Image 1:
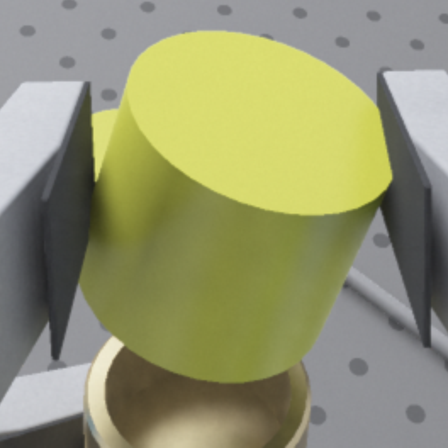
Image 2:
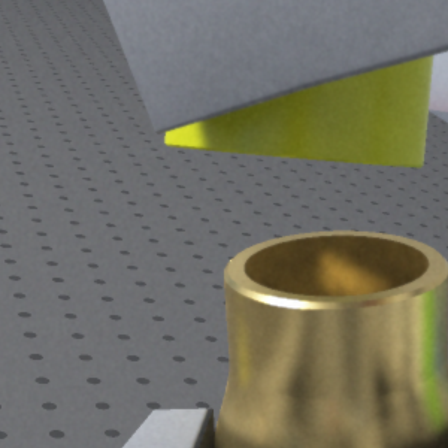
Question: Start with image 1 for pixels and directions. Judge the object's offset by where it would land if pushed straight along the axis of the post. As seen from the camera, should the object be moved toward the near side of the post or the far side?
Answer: near
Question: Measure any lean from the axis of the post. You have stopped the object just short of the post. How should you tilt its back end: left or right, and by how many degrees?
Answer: Left, 14°
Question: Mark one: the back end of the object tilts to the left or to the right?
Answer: right
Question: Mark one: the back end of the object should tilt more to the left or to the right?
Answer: left
